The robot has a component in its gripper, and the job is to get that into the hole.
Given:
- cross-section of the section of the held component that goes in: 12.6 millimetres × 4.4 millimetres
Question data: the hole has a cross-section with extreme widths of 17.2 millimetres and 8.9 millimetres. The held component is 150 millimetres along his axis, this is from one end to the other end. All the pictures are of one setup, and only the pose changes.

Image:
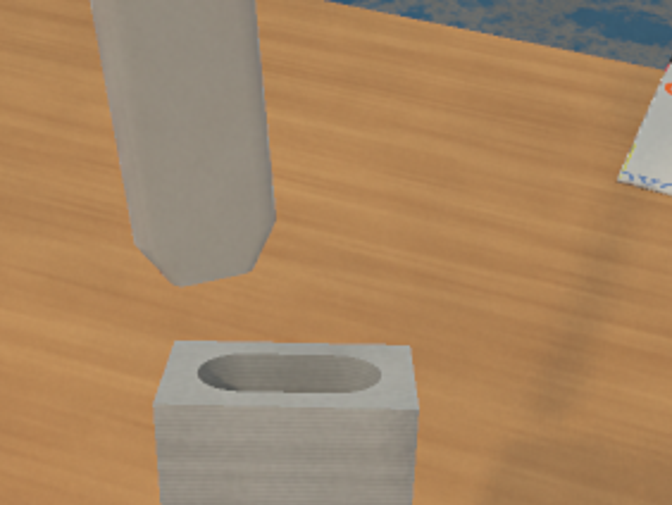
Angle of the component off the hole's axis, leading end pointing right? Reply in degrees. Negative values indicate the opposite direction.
5
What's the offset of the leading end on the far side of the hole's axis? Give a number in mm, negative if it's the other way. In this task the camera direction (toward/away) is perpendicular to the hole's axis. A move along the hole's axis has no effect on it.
0.7
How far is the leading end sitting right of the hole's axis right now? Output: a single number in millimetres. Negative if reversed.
-6.8
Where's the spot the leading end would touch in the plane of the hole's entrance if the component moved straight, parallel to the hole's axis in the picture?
[216, 370]

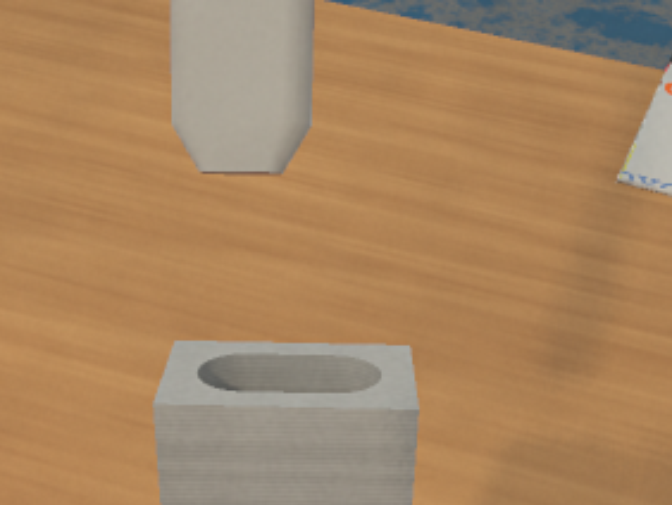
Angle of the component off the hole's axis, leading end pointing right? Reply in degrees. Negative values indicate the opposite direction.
-2
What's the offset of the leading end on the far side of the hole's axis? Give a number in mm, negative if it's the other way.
5.9
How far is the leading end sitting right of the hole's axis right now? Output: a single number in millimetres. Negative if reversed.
-4.2
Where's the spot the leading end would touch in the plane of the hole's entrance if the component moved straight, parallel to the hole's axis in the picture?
[245, 348]

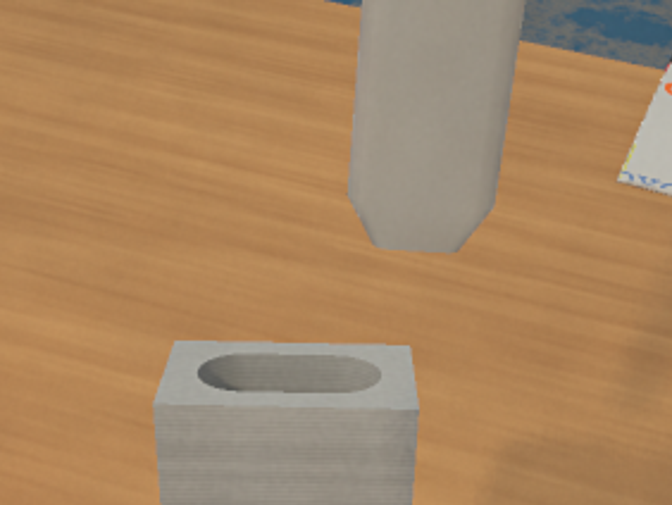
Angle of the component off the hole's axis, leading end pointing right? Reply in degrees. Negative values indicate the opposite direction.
-3
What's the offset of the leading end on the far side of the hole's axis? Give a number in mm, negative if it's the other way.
0.5
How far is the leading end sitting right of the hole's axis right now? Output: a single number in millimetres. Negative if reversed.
11.0
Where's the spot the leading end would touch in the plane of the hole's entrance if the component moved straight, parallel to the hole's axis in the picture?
[407, 374]

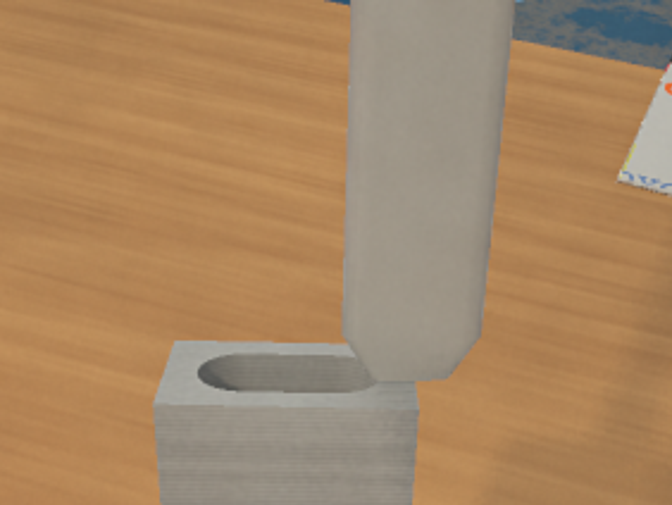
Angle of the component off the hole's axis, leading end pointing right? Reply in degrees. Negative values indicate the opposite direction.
0
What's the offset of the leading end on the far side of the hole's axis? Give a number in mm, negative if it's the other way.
-0.8
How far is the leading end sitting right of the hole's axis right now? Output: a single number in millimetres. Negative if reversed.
11.1
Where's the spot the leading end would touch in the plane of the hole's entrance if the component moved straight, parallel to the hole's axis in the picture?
[408, 379]

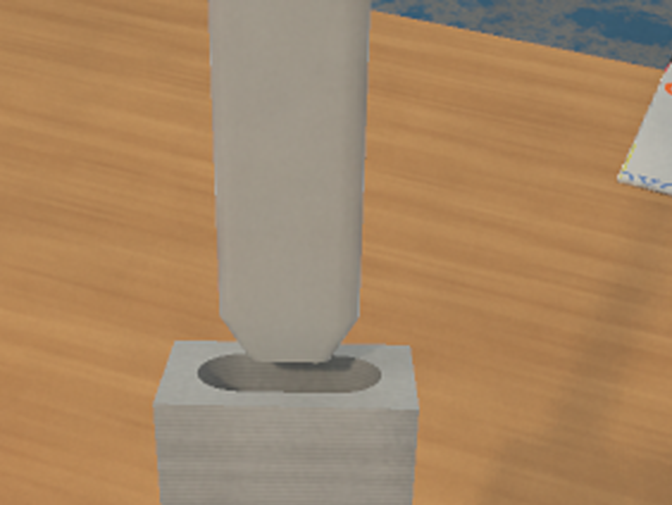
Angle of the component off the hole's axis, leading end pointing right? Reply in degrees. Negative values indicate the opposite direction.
0
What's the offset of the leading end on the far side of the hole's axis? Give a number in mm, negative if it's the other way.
0.0
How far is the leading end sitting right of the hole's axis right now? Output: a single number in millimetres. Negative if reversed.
0.0
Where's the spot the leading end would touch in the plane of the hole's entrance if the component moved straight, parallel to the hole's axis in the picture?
[289, 372]

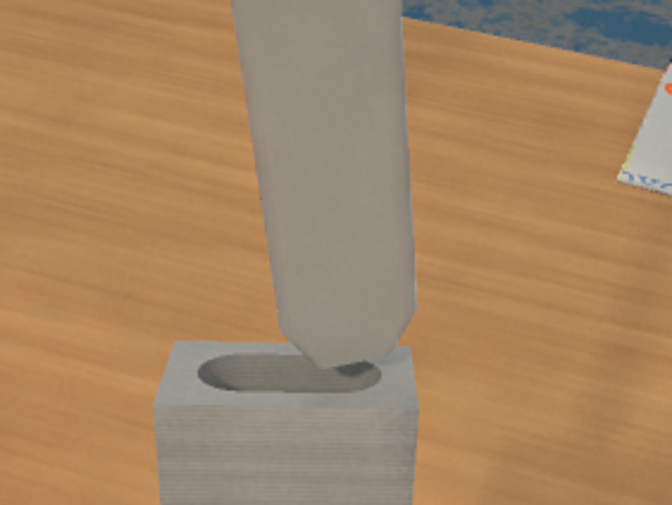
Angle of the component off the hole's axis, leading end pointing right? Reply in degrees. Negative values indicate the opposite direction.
7
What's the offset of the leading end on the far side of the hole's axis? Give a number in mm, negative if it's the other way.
-0.2
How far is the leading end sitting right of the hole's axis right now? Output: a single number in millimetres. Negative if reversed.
5.8
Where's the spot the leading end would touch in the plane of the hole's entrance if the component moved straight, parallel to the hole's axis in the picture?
[351, 374]

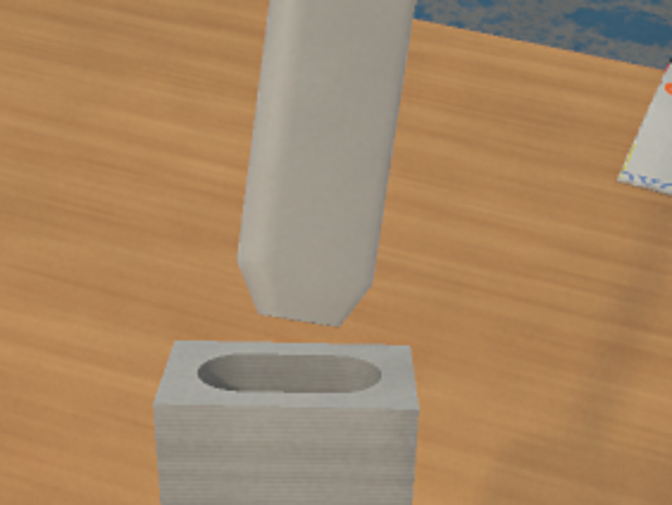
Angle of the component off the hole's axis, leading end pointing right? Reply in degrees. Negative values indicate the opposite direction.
-8
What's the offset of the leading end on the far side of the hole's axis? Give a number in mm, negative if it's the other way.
-5.4
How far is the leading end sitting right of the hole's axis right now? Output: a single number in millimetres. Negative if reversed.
0.9
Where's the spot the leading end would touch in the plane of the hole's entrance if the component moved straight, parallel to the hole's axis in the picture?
[299, 396]

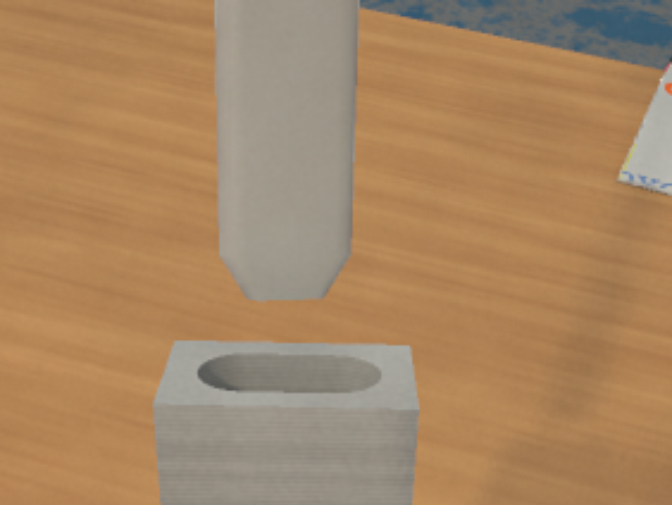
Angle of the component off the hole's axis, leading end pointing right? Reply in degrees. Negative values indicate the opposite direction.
-1
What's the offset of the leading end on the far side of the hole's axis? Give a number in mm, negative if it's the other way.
6.0
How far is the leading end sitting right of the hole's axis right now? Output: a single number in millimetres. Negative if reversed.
-0.3
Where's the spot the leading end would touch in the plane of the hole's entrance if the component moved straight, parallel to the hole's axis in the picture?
[285, 348]
